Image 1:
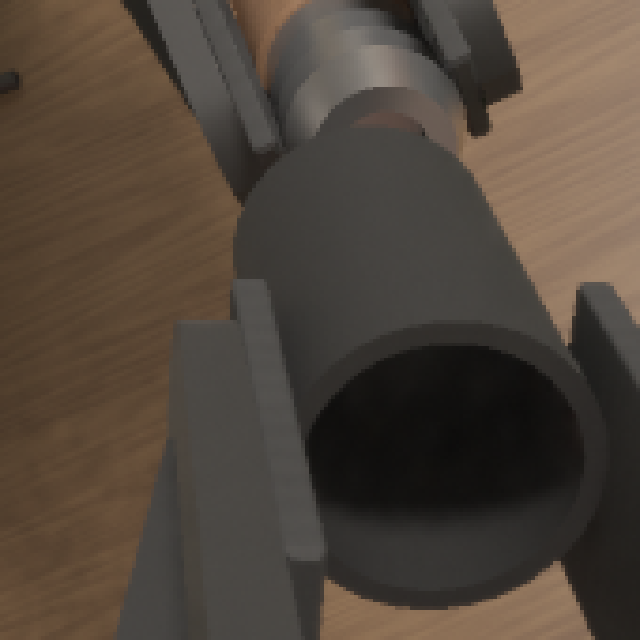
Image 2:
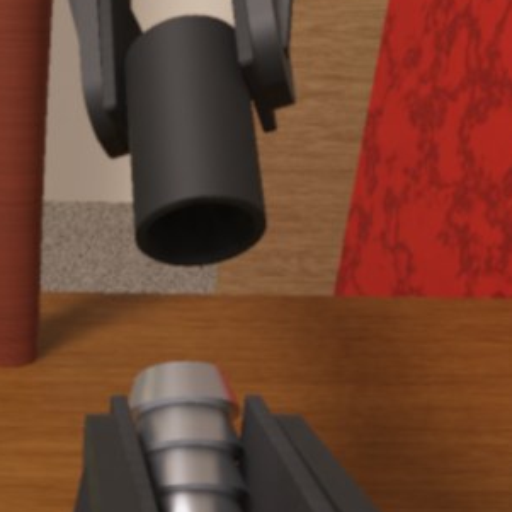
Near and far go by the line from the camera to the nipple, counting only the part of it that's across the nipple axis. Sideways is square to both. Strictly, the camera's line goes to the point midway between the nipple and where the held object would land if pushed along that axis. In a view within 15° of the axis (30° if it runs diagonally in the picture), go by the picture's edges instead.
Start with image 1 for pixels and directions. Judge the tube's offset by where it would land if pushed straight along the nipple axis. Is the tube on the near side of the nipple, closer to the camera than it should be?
Yes

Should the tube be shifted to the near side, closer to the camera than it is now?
No

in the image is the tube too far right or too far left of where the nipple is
too far left
